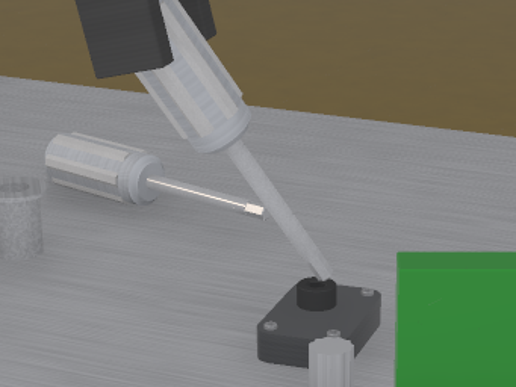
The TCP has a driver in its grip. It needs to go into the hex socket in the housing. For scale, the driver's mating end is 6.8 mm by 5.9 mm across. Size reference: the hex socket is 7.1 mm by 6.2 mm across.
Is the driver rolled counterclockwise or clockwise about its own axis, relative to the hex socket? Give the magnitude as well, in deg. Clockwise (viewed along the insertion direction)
Can't tell exactly from this view: somewhere between 27 degrees clockwise and 12 degrees counterclockwise. A closer look or another angle would help.

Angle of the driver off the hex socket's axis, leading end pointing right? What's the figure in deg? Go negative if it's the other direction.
31

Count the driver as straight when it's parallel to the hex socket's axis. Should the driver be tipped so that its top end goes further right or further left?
right

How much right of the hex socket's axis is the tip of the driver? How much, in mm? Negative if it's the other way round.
4

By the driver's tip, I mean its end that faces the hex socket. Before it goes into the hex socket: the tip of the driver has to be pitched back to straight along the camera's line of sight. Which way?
Toward the lens

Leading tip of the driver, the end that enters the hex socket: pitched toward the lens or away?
Away

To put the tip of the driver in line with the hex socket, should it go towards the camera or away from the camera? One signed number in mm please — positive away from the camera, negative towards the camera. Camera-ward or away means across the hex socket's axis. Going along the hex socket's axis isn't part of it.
1

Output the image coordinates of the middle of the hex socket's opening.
[316, 283]

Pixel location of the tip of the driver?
[326, 275]

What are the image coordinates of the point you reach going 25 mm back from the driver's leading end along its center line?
[291, 227]

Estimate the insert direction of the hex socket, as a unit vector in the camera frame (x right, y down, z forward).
[0.01, 0.91, 0.41]

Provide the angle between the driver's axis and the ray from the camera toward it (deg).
61

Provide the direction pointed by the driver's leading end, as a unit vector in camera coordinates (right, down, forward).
[0.52, 0.69, 0.50]

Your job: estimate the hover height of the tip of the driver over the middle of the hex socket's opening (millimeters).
4

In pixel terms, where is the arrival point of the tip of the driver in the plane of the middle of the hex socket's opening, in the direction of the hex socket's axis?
[326, 284]
